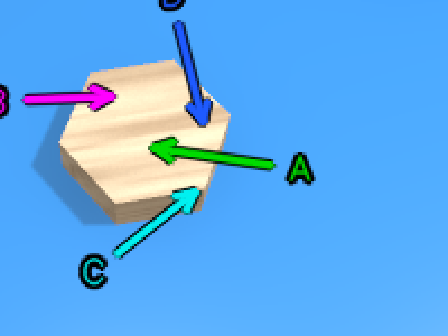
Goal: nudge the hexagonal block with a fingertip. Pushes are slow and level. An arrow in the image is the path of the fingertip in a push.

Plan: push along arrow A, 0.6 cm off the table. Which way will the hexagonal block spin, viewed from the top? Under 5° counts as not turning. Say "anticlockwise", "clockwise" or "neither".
neither
